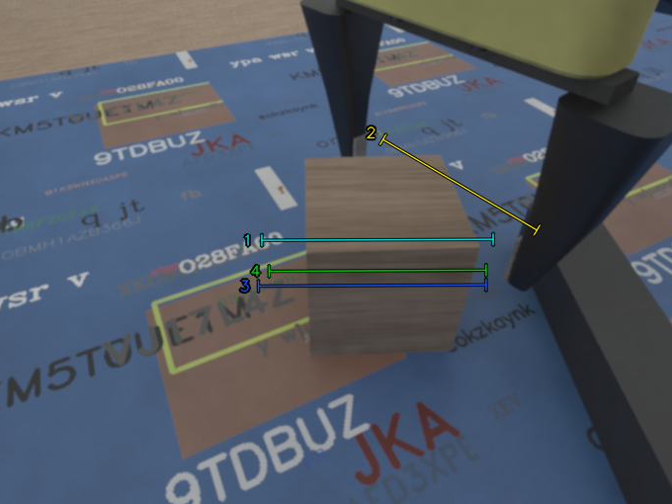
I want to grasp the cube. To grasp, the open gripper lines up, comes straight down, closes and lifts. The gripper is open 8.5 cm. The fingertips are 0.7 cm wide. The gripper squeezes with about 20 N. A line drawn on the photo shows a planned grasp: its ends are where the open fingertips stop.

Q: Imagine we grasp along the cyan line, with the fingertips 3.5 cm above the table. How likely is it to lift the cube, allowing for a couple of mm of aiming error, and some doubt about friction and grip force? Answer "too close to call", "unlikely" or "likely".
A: likely
